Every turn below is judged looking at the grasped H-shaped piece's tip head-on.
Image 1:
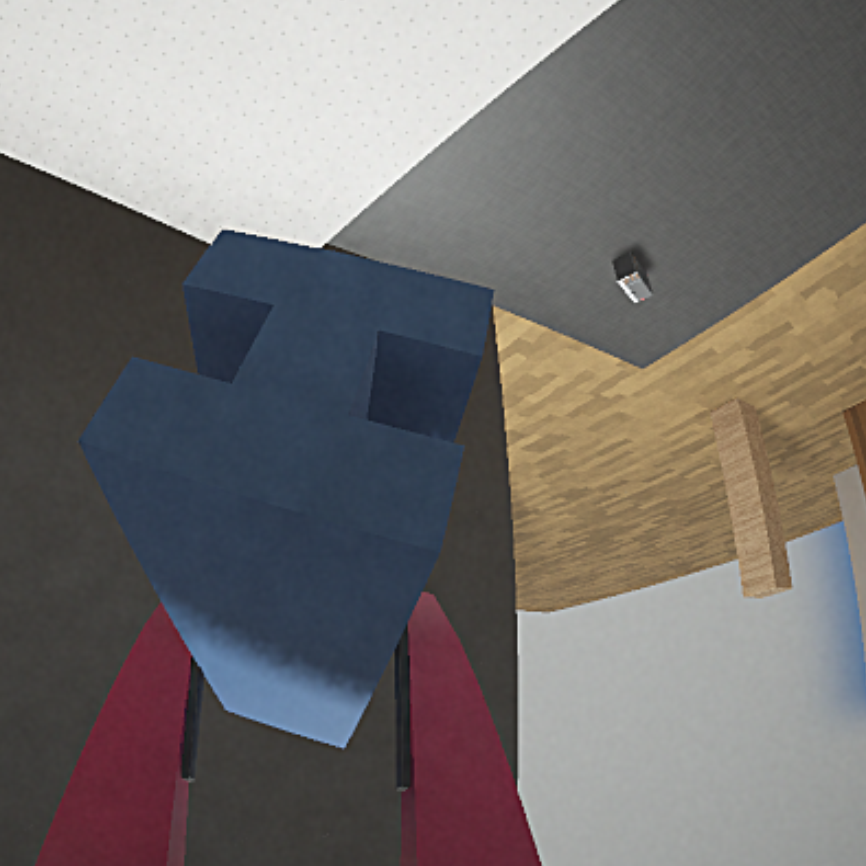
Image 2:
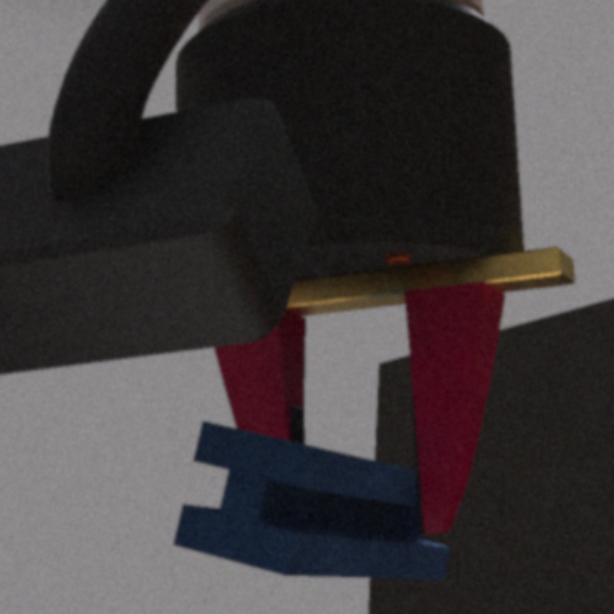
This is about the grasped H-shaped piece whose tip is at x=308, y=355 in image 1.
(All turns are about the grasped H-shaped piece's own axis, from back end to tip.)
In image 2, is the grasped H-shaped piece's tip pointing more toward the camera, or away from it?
toward
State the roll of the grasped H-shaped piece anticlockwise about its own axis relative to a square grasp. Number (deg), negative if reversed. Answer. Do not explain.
-16.0
